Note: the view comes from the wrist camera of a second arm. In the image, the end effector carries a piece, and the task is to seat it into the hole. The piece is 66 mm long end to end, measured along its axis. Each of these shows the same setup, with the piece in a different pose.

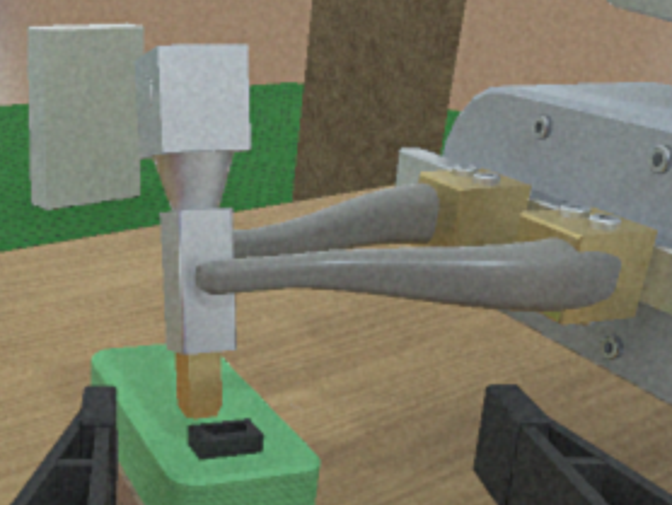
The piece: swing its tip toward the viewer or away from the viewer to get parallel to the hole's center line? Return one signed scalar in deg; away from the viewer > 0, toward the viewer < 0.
15

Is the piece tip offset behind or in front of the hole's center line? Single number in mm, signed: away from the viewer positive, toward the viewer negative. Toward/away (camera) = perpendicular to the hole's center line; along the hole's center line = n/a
-2

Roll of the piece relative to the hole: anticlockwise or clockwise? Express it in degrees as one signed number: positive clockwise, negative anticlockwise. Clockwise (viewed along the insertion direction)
0

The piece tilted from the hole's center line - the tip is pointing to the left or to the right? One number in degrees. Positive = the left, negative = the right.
-6

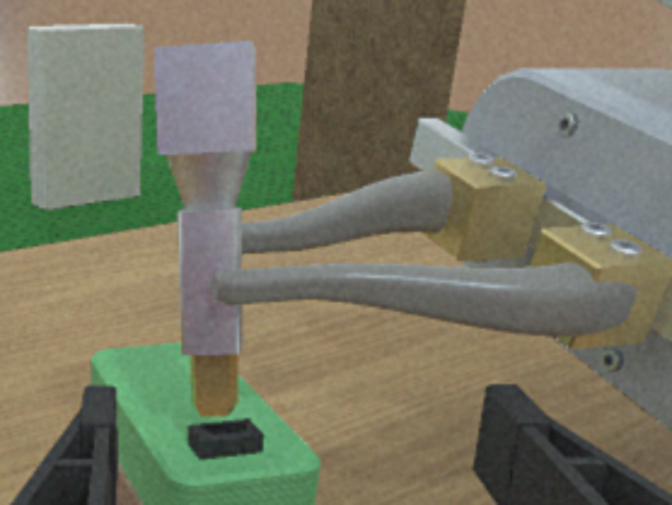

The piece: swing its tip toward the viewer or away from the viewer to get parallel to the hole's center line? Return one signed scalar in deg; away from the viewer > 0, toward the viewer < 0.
11

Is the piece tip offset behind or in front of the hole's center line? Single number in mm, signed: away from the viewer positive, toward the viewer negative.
-1

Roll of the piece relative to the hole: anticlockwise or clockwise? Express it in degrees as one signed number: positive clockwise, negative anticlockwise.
26

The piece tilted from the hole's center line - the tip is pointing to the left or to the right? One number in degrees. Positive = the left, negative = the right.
-5

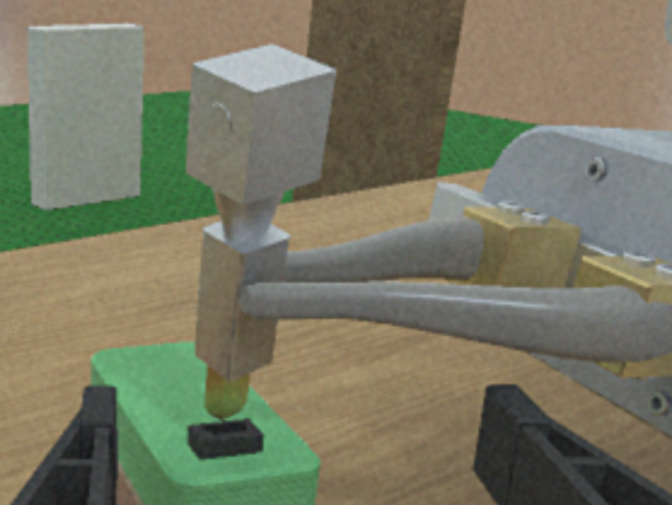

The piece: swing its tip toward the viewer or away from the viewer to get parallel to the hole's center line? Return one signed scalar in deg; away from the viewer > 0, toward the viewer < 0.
-12

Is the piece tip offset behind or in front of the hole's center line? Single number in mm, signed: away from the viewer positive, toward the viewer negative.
0

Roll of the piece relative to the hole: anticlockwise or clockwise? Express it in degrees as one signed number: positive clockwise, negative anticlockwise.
-20

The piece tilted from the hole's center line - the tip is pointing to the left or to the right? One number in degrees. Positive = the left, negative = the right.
1

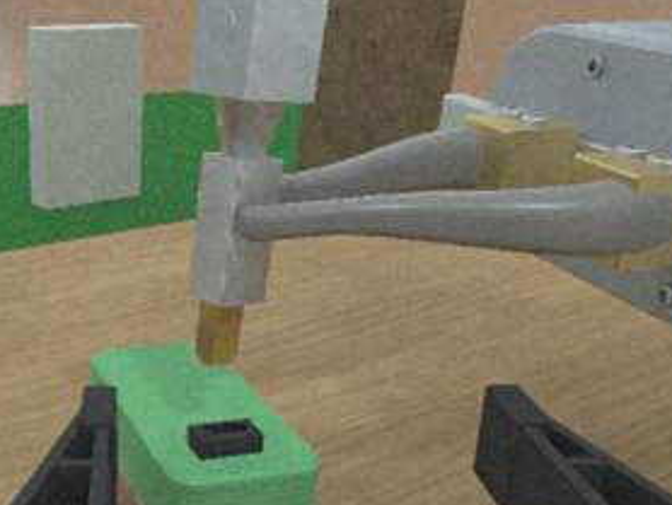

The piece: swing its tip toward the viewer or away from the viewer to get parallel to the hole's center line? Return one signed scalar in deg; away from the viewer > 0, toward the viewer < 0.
5

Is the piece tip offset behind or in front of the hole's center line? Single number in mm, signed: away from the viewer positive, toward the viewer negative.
4

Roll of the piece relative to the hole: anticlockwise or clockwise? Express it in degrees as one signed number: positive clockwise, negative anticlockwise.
-19

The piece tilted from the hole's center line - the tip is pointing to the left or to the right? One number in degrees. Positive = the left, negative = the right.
3

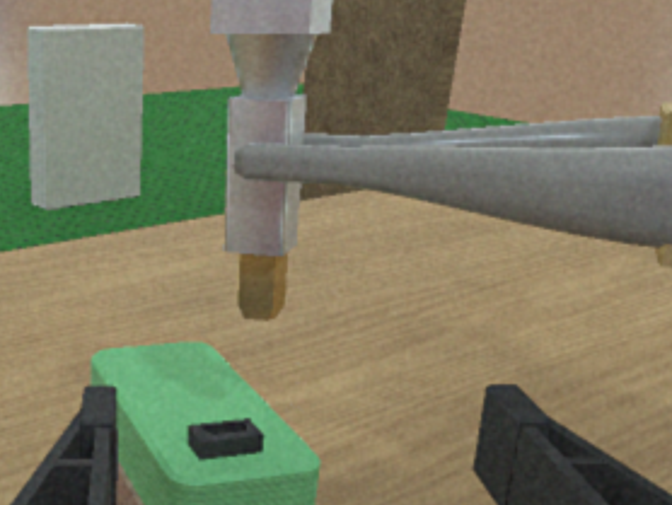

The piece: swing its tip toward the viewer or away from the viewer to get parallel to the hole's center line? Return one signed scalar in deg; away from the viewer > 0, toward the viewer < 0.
3

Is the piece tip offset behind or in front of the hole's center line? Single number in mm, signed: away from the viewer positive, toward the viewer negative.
2

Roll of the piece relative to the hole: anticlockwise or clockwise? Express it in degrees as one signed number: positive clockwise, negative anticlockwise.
40

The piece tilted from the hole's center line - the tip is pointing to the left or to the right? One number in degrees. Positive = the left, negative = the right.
-2

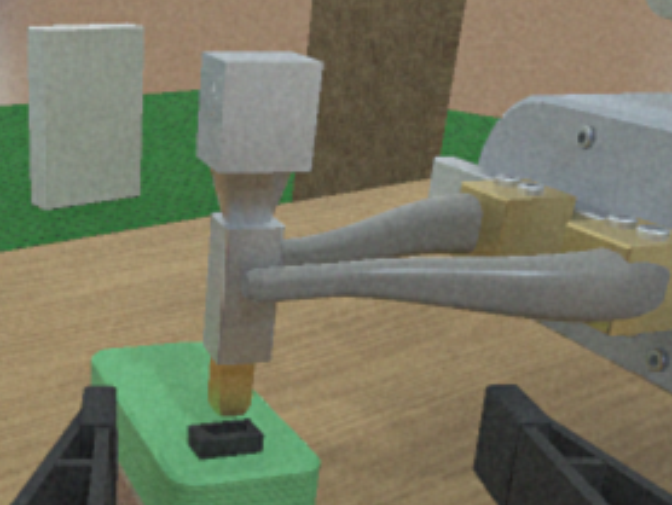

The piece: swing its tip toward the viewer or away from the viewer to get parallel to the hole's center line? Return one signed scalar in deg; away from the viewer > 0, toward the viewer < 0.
0

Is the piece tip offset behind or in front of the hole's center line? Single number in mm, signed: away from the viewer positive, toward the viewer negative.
4

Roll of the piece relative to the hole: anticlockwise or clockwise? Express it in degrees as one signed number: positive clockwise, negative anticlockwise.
5

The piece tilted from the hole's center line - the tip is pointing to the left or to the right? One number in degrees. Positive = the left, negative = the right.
0

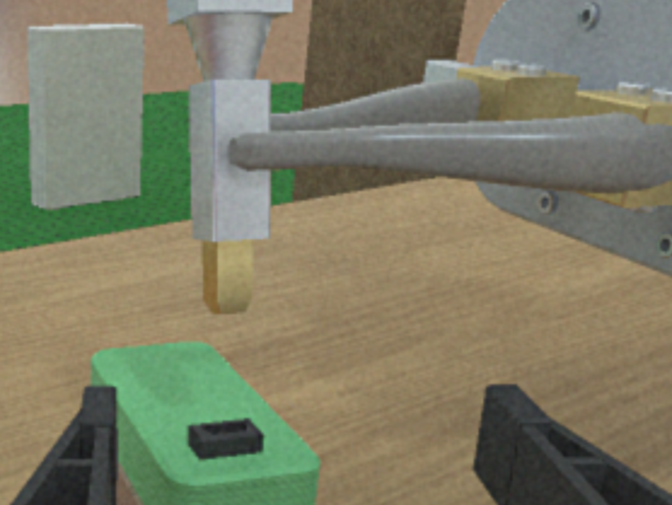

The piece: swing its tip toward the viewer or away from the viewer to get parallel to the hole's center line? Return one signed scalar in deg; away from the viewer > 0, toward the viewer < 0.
12

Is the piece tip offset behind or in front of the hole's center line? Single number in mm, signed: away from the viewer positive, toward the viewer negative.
-5

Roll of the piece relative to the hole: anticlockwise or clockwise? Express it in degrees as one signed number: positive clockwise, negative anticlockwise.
-1

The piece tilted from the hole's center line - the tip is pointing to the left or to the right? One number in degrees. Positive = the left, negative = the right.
-5

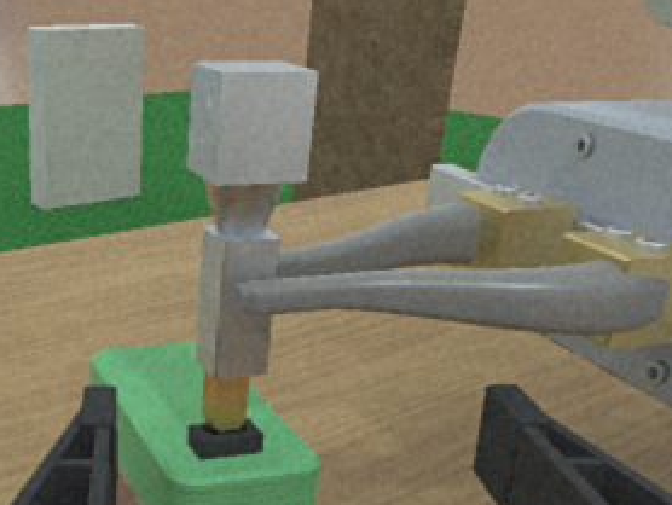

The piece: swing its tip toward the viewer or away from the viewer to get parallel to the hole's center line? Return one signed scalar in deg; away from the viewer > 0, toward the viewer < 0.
0

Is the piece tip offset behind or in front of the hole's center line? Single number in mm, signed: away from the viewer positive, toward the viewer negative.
0

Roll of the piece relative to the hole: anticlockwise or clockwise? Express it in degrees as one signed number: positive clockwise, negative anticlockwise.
0

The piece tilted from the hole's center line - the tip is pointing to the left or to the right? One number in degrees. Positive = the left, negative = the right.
0
